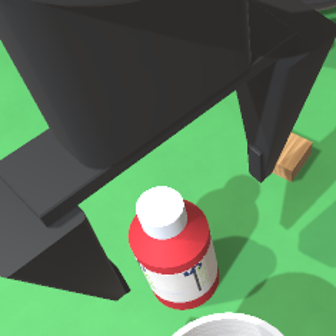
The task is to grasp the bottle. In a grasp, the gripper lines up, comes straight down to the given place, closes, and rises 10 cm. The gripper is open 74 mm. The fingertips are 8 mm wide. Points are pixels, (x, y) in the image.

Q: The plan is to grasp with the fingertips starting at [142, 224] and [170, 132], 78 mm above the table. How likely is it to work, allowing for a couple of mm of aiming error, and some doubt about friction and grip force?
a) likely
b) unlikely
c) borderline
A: b
